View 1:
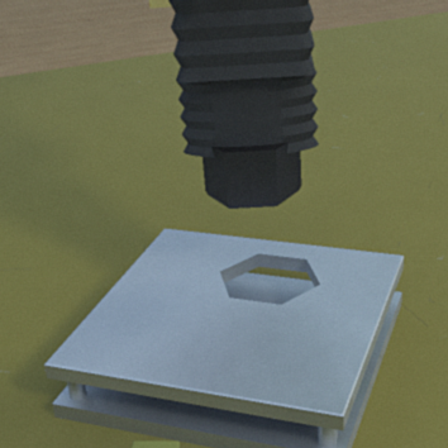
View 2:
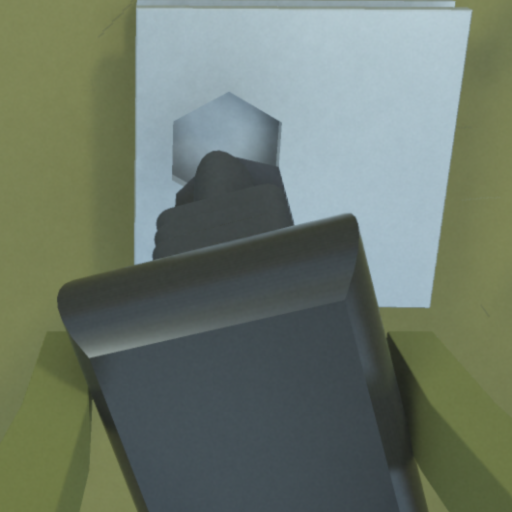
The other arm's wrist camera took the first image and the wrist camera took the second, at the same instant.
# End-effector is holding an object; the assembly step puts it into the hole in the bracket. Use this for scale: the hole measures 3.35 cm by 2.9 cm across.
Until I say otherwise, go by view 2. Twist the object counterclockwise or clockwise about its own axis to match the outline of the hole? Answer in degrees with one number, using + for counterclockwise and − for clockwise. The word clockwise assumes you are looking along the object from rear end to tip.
-18
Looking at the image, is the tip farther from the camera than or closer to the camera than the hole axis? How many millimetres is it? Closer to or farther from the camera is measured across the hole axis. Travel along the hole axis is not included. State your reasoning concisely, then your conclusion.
View 2: tip at [234, 205], hole at [226, 151]
View 1: tip at [253, 192], hole at [269, 277]
Let g be the gap along the axis, d the offset away from view 2's camera, and s the offset to the right in view 2
s ≈ -1.1 mm
In view 2 it looks 13.0 mm out along the axis: 0.33 g + 0.95 d + 0.01 s = 13.0
In view 1 it looks 25.8 mm out along the axis: 0.86 g + 0.03 d - 0.5 s = 25.8
Solving: g = 29.2 mm, d = 3.5 mm
Answer: Farther, 3.5 mm
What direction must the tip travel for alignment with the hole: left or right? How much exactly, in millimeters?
Right, 1.1 mm
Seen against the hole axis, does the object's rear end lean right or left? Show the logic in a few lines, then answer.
Tip at [234, 205]
50 mm back along its center line: [242, 310]
If it were straight, that would be at [258, 303]
The difference has a component of 16.7 px left
At about 5.31 px/mm, that's 16.7 / 5.31 = 3.1 mm
Its rear end leans asin(3.1 / 50) = 4° that way, so its tip points right
Answer: Left
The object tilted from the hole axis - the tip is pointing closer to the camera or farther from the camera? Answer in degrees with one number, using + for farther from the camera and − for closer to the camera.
-1
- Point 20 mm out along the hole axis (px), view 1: [267, 221]
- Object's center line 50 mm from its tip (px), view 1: [243, 21]
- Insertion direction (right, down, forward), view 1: [0.05, 0.85, 0.53]
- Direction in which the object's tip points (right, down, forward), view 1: [0.07, 0.88, 0.47]
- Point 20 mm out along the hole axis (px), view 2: [232, 176]
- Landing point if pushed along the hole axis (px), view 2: [225, 165]
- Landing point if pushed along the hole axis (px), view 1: [257, 276]
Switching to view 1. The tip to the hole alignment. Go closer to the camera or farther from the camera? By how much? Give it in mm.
Closer, 1.3 mm
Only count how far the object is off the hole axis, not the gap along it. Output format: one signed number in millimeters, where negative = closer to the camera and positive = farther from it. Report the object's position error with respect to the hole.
1.3
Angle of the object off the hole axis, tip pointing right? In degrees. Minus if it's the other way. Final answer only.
1
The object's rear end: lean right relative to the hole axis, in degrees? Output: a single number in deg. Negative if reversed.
-1
